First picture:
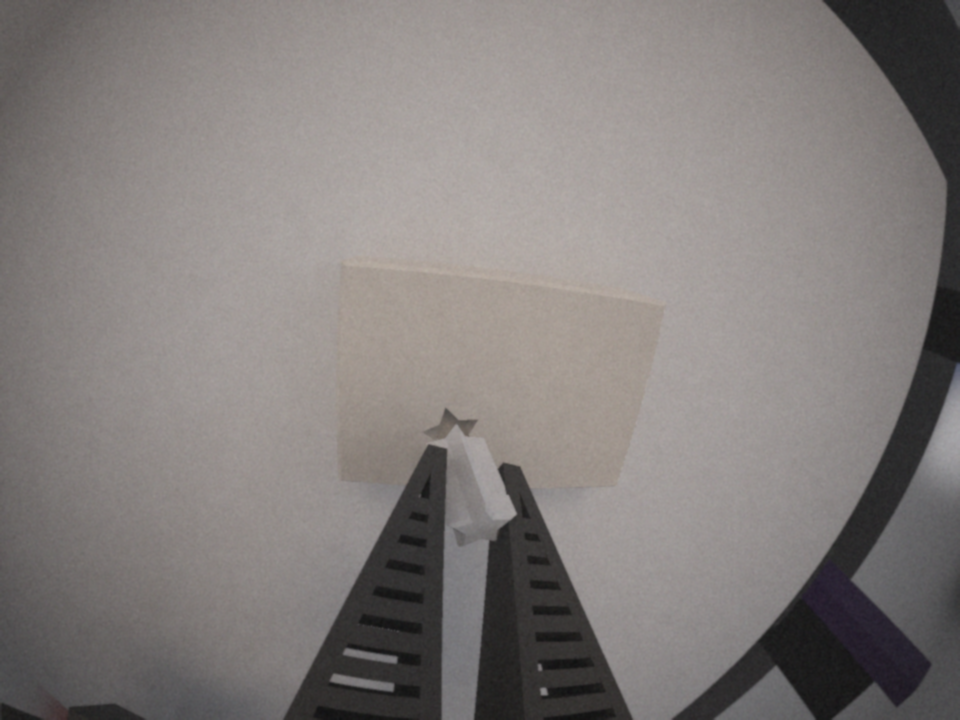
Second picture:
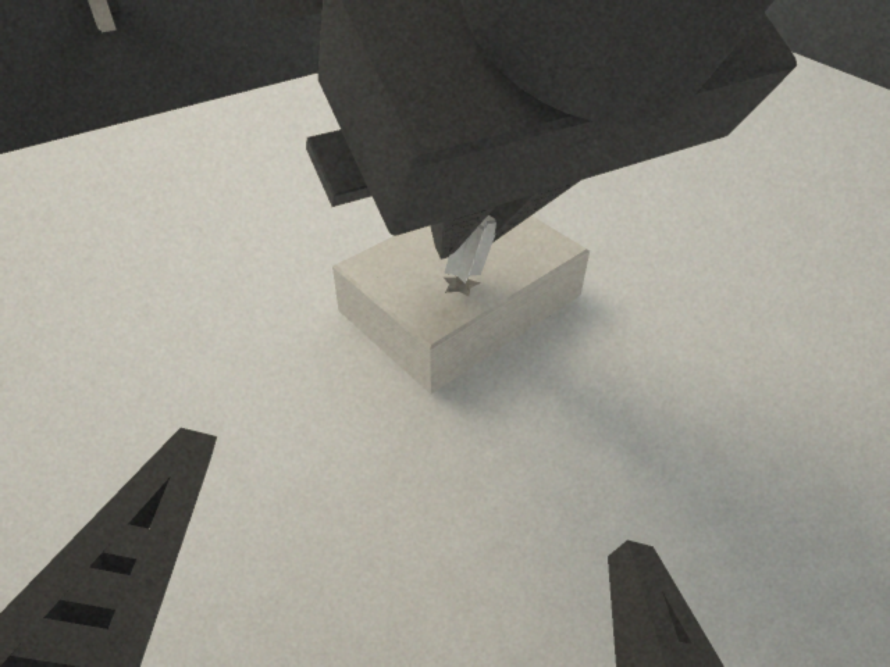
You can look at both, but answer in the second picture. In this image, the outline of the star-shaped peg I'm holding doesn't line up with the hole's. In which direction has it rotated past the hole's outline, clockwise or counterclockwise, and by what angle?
Clockwise, 13.2°.

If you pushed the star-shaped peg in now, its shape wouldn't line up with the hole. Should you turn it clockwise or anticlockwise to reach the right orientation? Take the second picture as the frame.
Turn it anticlockwise.

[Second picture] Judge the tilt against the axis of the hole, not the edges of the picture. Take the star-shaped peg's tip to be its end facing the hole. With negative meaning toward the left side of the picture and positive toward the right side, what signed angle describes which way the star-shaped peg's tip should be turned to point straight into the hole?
+12.4°
